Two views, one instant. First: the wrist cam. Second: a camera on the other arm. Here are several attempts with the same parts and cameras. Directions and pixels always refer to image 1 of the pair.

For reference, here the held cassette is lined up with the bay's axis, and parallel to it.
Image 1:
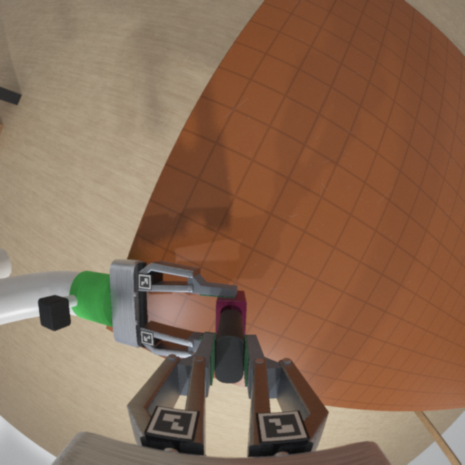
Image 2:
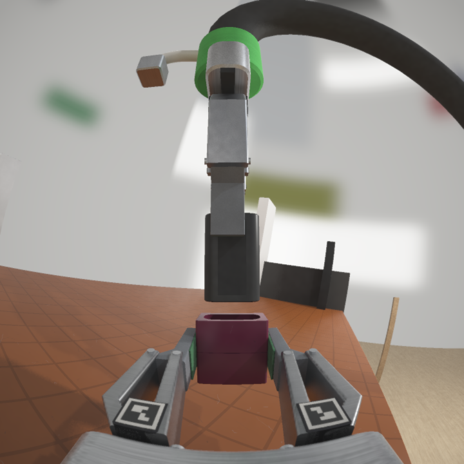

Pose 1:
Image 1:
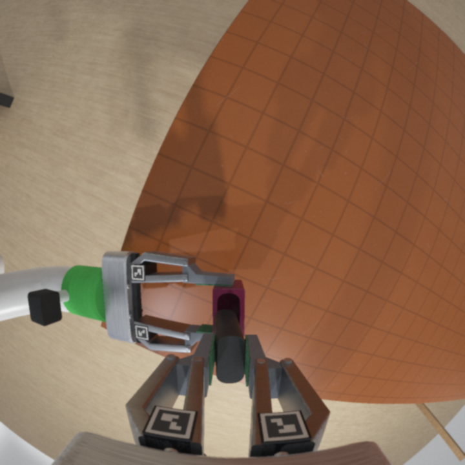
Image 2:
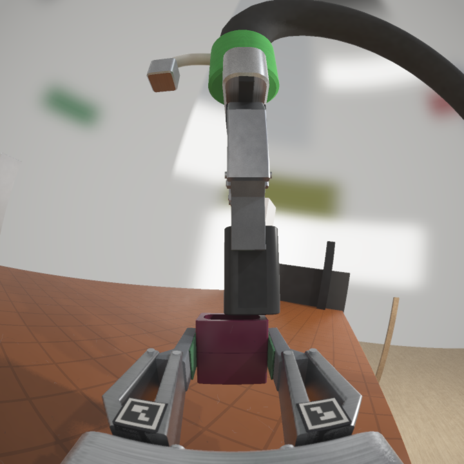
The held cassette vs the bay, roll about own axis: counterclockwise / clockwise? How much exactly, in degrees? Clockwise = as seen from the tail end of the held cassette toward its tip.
2 degrees clockwise
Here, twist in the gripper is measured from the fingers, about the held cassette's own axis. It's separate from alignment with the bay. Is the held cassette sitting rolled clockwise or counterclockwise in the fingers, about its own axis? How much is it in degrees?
0 degrees
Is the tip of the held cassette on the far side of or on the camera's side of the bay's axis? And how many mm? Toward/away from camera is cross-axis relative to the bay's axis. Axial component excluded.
13.8 mm to the far side
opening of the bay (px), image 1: (228, 314)
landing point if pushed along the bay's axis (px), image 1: (225, 328)

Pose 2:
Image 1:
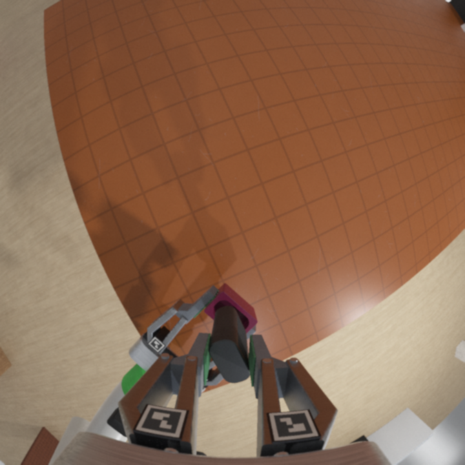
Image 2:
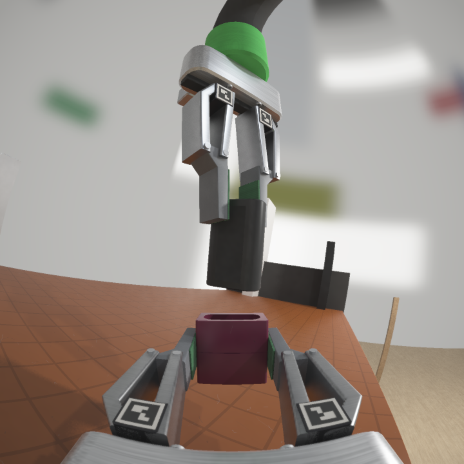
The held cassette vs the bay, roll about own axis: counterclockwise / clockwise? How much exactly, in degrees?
25 degrees clockwise
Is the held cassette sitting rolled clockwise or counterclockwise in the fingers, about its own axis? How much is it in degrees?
25 degrees counterclockwise
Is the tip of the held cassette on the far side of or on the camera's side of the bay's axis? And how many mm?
0.3 mm to the far side
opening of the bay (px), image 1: (231, 316)
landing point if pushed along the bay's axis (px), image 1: (231, 317)

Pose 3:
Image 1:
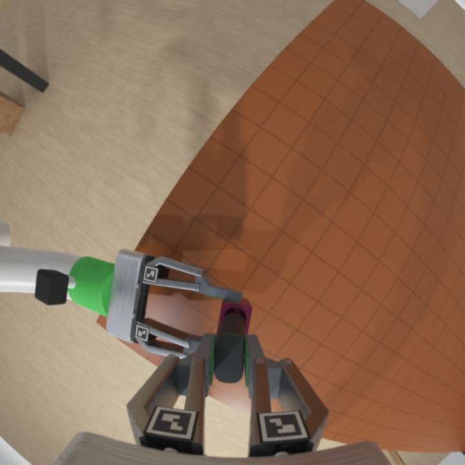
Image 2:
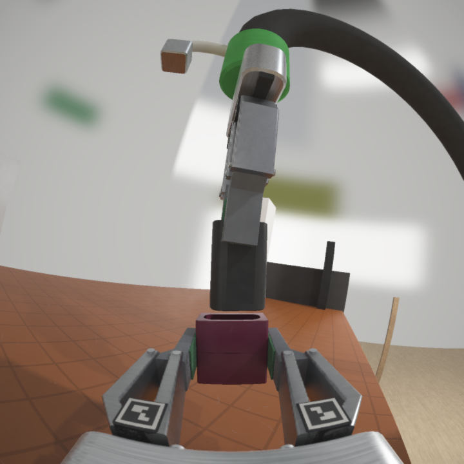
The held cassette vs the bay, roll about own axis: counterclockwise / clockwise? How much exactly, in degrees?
9 degrees counterclockwise
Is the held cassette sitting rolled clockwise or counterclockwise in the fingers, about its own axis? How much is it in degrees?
0 degrees
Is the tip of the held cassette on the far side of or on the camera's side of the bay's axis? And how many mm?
3.6 mm to the far side
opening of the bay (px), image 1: (233, 328)
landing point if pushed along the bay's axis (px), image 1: (232, 331)

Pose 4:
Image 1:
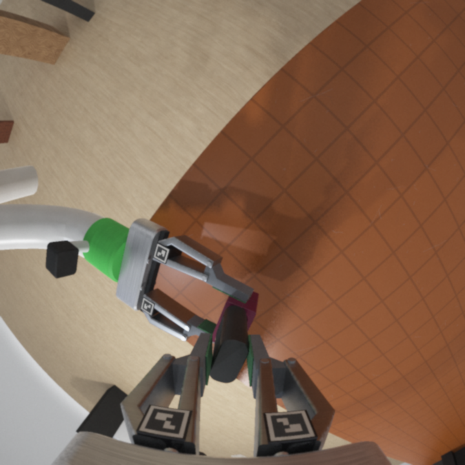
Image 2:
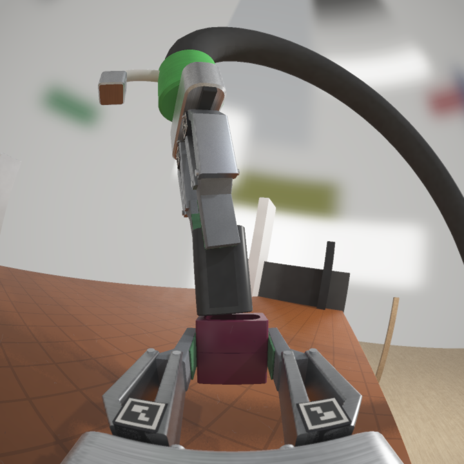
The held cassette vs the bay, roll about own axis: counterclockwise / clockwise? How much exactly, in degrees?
1 degree counterclockwise
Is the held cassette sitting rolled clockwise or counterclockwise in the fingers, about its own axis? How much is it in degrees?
18 degrees clockwise
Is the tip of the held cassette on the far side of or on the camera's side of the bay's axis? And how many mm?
5.1 mm to the camera's side
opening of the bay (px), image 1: (232, 327)
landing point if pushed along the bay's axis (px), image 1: (231, 322)

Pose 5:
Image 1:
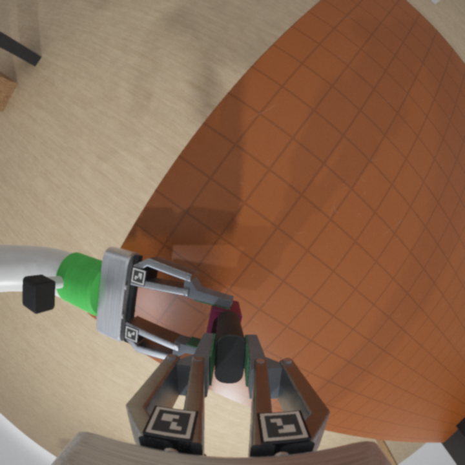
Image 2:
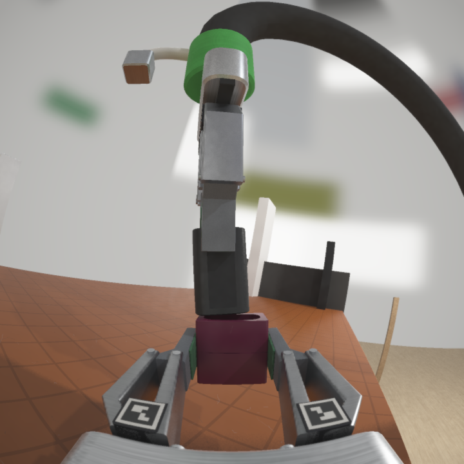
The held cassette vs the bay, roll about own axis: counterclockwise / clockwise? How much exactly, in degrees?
7 degrees counterclockwise
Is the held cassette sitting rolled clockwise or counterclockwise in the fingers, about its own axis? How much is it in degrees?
2 degrees clockwise
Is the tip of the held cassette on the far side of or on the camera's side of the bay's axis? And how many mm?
6.0 mm to the camera's side
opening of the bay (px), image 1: (221, 335)
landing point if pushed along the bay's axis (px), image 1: (227, 329)
